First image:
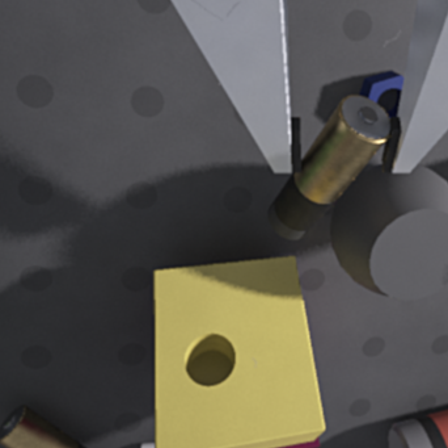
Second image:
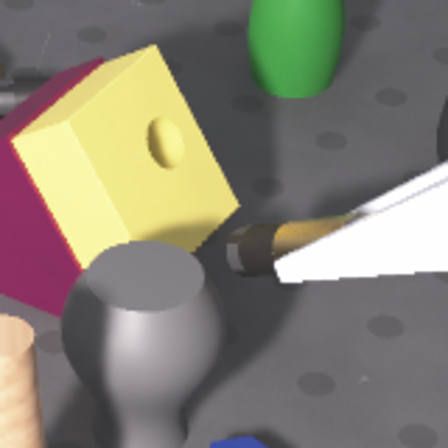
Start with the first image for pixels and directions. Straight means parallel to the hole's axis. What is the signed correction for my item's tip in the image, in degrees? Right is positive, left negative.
15°
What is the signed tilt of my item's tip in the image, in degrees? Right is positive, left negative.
-15°
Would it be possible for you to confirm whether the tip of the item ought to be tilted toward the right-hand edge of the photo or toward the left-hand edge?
It ought to be tilted toward the right-hand edge.
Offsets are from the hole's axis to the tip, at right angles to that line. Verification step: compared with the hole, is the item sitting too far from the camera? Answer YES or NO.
YES
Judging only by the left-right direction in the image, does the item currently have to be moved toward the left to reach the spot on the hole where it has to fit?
Yes
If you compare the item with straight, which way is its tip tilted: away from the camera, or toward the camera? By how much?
Toward the camera, 4 degrees
